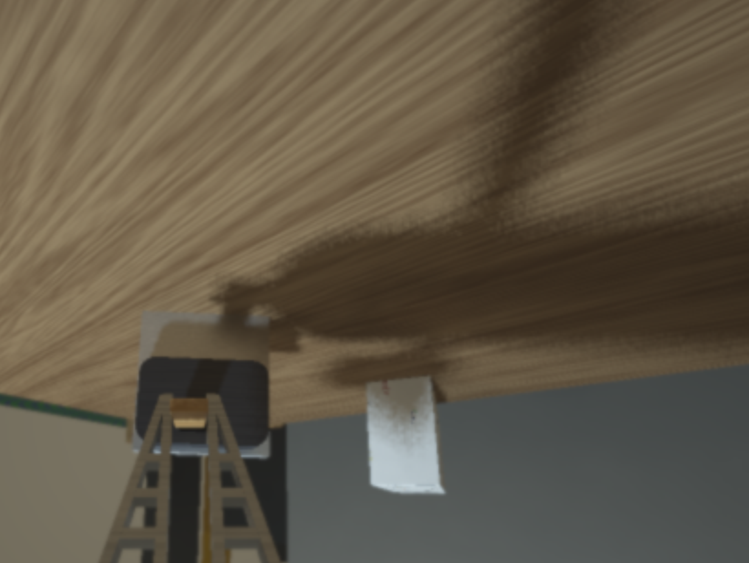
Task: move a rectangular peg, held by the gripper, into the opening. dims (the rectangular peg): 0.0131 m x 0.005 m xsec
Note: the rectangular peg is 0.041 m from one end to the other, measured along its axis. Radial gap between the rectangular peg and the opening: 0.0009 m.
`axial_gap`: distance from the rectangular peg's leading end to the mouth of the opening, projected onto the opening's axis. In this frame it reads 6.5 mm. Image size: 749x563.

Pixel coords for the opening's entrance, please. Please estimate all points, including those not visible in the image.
[195, 424]

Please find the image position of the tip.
[189, 421]

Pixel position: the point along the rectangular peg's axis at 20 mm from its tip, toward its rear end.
[189, 414]

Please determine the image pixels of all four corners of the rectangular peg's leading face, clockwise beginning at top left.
[175, 415], [204, 415], [204, 426], [175, 426]

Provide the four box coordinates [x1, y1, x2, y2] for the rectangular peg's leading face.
[175, 415, 204, 426]

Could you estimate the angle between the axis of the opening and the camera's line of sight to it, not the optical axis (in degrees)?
10.7

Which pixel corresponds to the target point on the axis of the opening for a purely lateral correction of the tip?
[195, 421]

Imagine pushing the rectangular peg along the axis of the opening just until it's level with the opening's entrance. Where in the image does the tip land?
[189, 424]

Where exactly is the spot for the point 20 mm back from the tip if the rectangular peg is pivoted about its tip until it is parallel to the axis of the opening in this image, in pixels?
[189, 411]

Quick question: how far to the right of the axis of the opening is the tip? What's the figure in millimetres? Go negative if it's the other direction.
-2.4

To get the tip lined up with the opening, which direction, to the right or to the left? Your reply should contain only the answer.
Right

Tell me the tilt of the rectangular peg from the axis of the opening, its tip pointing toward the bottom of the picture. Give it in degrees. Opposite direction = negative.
-3.6

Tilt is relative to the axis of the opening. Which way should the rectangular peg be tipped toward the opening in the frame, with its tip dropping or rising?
dropping
